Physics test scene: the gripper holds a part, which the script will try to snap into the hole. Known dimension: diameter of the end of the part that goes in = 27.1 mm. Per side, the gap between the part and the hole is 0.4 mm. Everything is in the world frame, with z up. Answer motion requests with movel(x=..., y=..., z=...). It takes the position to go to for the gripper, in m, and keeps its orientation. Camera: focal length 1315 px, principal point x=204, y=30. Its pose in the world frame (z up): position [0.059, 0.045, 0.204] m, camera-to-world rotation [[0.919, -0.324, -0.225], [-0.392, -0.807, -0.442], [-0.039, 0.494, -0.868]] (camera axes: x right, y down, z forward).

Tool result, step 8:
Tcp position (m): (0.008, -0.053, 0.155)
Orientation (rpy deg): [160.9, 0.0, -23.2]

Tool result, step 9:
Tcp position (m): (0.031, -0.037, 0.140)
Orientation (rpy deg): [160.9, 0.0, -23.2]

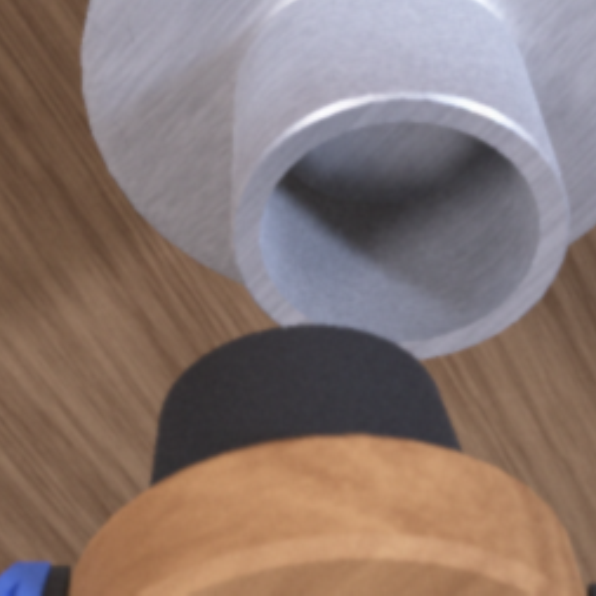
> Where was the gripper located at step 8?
(0.008, -0.053, 0.155)

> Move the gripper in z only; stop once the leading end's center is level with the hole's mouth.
movel(x=0.031, y=-0.037, z=0.117)

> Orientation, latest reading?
[160.9, 0.0, -23.2]

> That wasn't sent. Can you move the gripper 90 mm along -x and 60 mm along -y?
movel(x=-0.059, y=-0.097, z=0.140)
